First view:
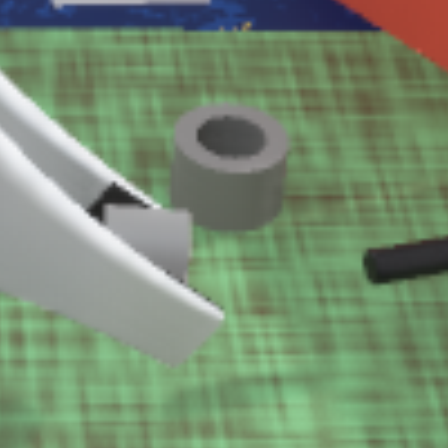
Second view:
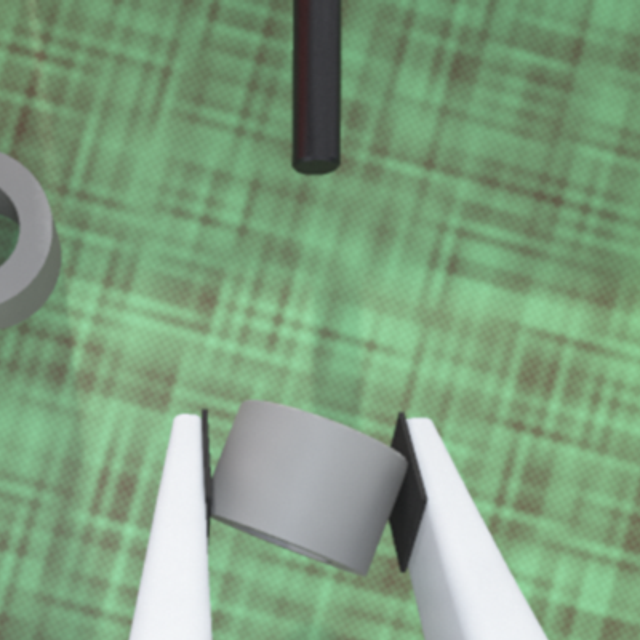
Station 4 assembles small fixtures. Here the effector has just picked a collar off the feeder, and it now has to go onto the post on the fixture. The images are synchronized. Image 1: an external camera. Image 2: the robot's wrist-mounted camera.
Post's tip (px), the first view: (369, 267)
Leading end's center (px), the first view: (184, 275)
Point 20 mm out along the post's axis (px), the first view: (273, 284)
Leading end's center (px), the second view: (323, 433)
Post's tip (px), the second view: (316, 167)
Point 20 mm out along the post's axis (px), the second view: (315, 307)
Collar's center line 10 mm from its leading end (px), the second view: (297, 502)
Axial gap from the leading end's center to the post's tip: 39 mm
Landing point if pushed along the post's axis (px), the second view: (325, 151)
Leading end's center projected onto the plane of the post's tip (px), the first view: (373, 242)

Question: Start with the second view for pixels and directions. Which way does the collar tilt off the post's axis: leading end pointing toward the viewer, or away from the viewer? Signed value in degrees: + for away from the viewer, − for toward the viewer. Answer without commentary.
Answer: 5

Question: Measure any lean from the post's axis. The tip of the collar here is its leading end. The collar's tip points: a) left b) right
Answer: b

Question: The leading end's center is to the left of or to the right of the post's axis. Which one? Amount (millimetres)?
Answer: 1 mm right

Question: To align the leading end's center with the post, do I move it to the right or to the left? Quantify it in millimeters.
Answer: 1 mm left

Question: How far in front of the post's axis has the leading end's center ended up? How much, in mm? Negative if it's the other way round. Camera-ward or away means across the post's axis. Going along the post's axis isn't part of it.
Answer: 6

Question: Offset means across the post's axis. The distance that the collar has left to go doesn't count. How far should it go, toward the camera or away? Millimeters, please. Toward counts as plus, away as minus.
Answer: -6 mm
